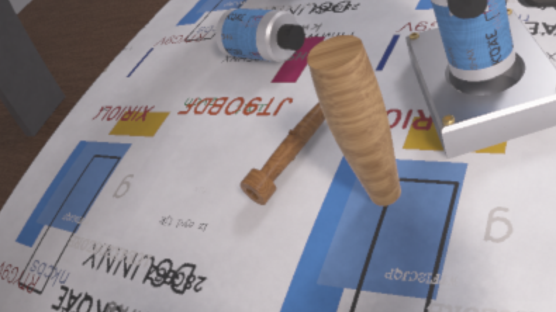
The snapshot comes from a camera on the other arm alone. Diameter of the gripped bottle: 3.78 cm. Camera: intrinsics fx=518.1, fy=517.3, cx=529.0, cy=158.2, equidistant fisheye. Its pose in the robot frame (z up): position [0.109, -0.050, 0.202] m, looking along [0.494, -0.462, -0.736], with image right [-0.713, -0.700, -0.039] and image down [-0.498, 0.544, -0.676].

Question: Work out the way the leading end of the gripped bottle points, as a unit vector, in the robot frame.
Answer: [-0.10, -0.04, -0.99]

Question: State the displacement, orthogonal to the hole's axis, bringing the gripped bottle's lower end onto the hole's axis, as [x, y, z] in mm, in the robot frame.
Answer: [0.3, -1.1, 0.0]

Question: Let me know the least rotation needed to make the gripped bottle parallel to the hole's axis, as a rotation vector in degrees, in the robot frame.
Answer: [2, -6, 0]

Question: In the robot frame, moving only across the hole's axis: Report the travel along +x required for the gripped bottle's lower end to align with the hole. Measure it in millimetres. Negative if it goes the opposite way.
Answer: 0.3

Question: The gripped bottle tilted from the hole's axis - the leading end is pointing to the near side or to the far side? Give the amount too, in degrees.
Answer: 3° to the near side

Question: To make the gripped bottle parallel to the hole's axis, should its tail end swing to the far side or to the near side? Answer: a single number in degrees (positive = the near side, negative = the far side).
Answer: 3
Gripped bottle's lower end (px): (483, 63)
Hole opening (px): (485, 69)
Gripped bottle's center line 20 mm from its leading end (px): (476, 34)
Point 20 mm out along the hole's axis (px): (481, 40)
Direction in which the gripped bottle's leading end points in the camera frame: [0.14, 0.70, 0.70]
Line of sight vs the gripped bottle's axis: 57°
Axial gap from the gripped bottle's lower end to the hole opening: 4.7 mm
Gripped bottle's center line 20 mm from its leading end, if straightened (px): (479, 34)
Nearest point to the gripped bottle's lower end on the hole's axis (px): (484, 62)
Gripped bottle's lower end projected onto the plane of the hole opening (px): (484, 70)
